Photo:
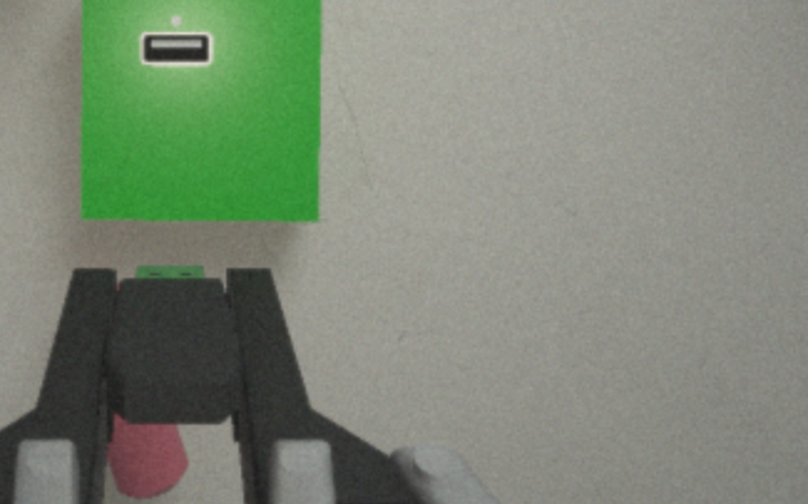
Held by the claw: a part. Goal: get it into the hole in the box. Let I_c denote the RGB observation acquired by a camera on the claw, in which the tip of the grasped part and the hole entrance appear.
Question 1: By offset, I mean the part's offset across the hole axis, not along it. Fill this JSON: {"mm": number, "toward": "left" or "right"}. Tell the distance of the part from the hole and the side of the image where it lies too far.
{"mm": 1, "toward": "left"}
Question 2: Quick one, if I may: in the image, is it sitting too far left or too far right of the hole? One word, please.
left
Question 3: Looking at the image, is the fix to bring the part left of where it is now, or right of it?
The fix is to bring it right.
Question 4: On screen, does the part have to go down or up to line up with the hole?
Up
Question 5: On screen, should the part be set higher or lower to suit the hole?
higher
